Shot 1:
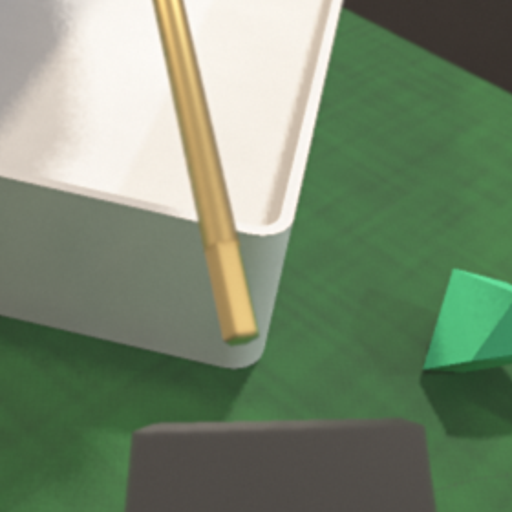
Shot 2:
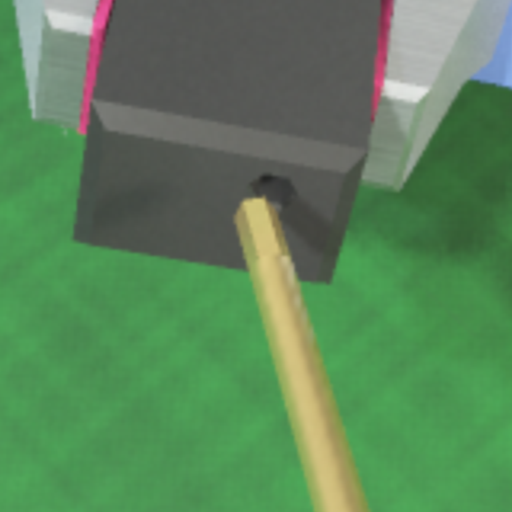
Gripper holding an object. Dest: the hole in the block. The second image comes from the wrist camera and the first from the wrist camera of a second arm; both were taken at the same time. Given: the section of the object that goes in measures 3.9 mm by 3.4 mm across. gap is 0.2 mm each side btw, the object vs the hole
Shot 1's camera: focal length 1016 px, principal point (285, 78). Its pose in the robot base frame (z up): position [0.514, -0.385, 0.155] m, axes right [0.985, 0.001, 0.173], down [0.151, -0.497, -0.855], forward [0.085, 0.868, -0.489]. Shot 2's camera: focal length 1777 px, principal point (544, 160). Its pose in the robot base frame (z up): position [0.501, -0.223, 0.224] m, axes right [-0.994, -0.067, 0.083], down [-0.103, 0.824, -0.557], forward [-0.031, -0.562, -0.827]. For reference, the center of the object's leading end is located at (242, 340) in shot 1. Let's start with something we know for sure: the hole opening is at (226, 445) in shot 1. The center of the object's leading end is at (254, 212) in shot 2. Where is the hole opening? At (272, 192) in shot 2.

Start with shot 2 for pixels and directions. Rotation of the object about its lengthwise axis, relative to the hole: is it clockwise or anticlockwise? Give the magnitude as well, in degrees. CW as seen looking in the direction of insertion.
Anticlockwise, 15°
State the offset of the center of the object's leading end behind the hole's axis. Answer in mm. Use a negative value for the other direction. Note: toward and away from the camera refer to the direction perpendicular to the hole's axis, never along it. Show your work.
Shot 2: tip at (254, 212), hole at (272, 192)
Shot 1: tip at (242, 340), hole at (226, 445)
Let g be the gap along the axis, d the offset away from shot 2's camera, and s the offset to the right in shot 2
s ≈ -1.3 mm
In shot 2 it looks 2.1 mm out along the axis: 0.72 g + 0.7 d = 2.1
In shot 1 it looks 9.9 mm out along the axis: 0.88 g - 0.47 d + 0.01 s = 9.9
Solving: g = 8.3 mm, d = -5.5 mm
Answer: -5.5
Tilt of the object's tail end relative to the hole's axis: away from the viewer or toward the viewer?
Toward
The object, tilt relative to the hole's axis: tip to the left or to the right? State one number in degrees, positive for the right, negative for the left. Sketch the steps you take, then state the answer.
Tip at (254, 212)
30 mm back along its center line: (312, 411)
If it were straight, that would be at (216, 479)
The difference has a component of 84.8 px to the right
At about 12.6 px/mm, that's 84.8 / 12.6 = 6.7 mm
Its tail end leans asin(6.7 / 30) = 13° that way, so its tip points to the left
Answer: -13
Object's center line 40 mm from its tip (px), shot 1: (172, 19)
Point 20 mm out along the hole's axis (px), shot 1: (229, 277)
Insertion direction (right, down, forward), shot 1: [0.03, 0.67, -0.74]
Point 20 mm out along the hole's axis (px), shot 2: (251, 349)
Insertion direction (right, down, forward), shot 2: [-0.01, -0.70, 0.72]
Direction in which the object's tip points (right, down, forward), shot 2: [-0.29, -0.50, 0.82]
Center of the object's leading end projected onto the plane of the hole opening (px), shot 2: (263, 151)
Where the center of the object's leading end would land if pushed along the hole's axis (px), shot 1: (241, 416)
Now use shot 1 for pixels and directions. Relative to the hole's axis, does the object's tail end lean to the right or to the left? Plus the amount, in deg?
Left, 13°
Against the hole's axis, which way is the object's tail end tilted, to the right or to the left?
Left
